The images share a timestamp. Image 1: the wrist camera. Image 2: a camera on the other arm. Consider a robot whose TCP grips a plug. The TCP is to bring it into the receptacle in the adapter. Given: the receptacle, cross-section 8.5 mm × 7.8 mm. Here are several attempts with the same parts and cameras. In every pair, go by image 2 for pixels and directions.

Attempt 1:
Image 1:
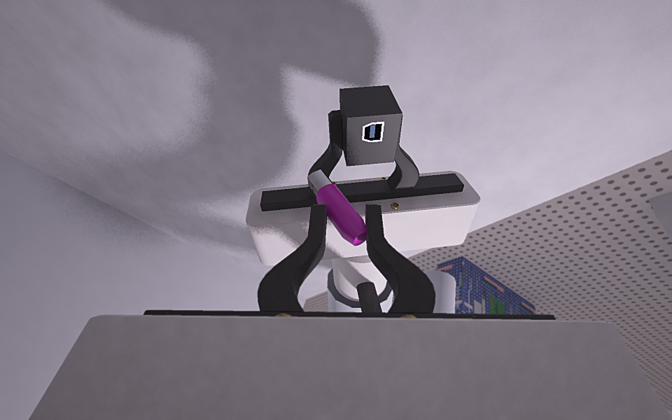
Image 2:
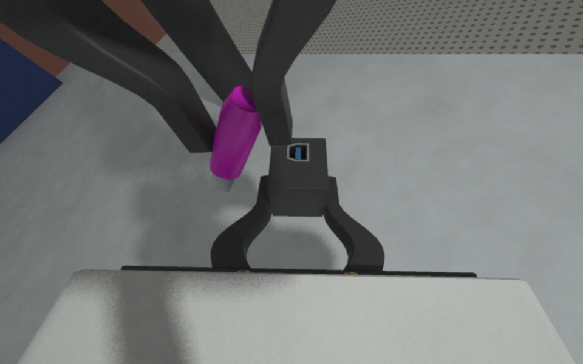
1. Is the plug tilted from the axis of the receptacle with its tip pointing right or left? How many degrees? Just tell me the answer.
Left, 23°
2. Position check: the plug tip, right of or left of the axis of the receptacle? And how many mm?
Left, 32 mm

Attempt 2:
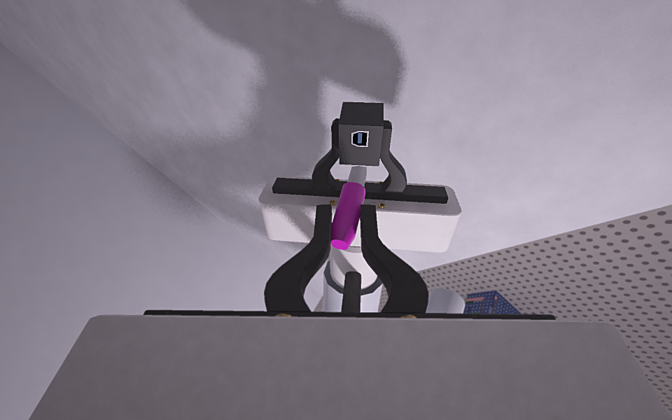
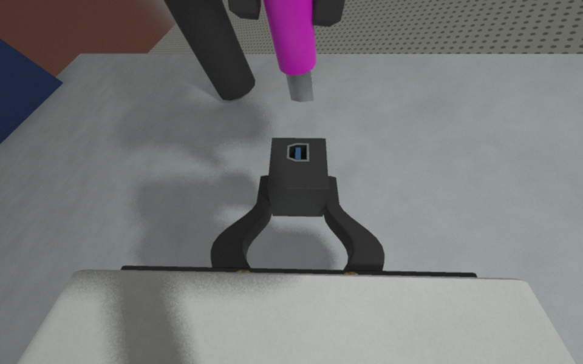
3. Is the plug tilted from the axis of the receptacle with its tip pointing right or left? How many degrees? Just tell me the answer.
Right, 8°
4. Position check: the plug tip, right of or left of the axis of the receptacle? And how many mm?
Right, 1 mm

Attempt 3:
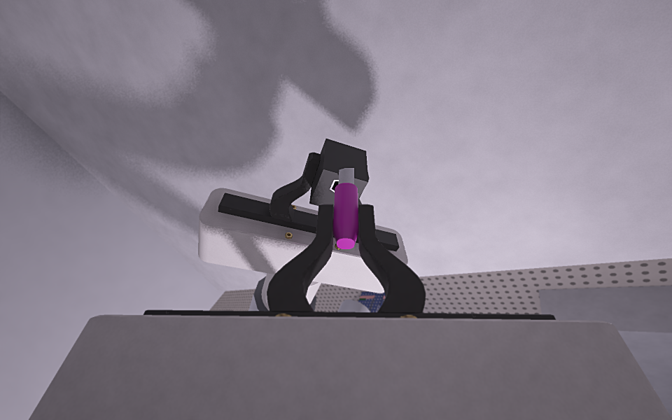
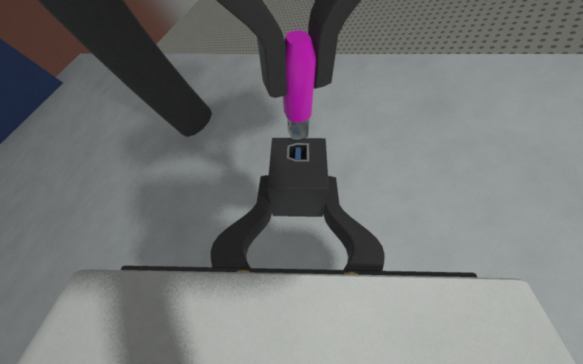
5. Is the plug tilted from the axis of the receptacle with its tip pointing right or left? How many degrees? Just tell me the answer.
0°
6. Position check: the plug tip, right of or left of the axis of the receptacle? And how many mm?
0 mm
